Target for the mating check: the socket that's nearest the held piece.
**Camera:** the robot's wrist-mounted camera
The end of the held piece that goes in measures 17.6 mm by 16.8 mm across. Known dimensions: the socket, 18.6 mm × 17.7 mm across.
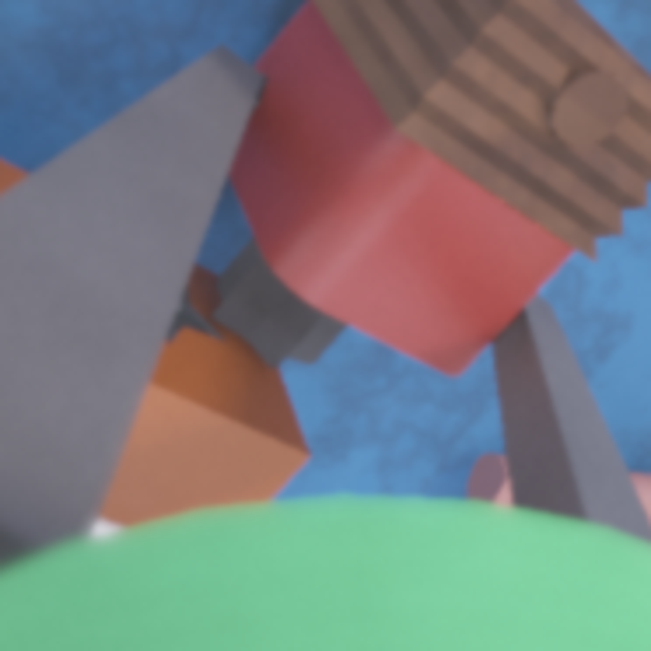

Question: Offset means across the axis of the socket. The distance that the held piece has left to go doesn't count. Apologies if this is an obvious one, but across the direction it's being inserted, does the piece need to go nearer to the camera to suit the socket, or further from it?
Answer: nearer

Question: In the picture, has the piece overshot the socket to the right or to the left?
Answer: It has overshot to the right.

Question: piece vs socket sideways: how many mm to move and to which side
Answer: 13.1 mm, left
